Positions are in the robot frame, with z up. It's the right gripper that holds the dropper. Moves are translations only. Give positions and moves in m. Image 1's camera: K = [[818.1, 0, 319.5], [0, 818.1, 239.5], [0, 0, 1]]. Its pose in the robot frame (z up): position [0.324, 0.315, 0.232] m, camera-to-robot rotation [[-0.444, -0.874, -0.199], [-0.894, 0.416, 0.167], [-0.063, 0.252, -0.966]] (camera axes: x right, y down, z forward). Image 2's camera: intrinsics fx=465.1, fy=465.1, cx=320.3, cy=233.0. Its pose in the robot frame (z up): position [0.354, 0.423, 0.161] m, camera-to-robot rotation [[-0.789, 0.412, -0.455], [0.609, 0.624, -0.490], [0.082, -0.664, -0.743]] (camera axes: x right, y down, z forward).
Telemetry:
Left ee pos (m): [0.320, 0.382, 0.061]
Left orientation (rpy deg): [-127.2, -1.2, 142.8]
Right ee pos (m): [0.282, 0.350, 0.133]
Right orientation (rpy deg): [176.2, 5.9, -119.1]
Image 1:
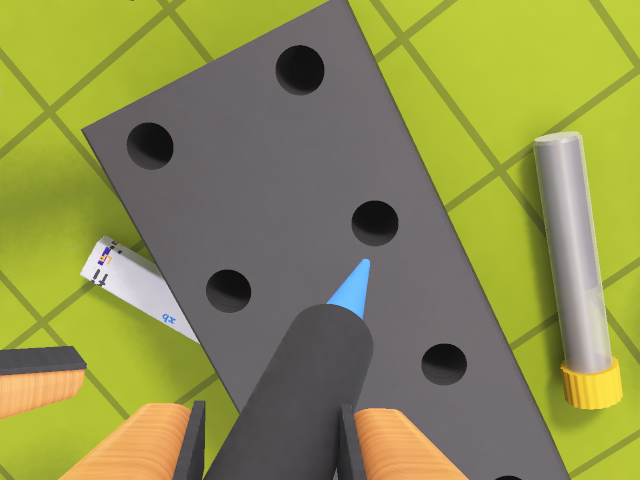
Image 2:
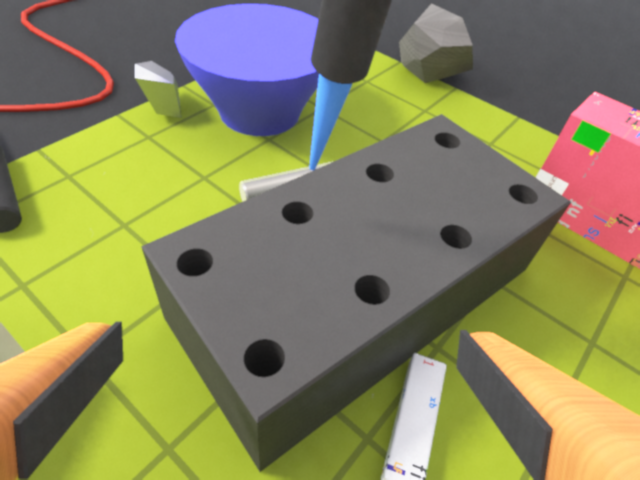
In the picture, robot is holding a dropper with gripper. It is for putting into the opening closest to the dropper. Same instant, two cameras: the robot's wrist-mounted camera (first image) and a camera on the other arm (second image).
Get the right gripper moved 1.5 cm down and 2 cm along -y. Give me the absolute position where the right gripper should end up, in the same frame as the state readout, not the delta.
[0.282, 0.330, 0.118]
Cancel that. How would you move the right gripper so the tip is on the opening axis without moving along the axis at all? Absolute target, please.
[0.284, 0.347, 0.133]
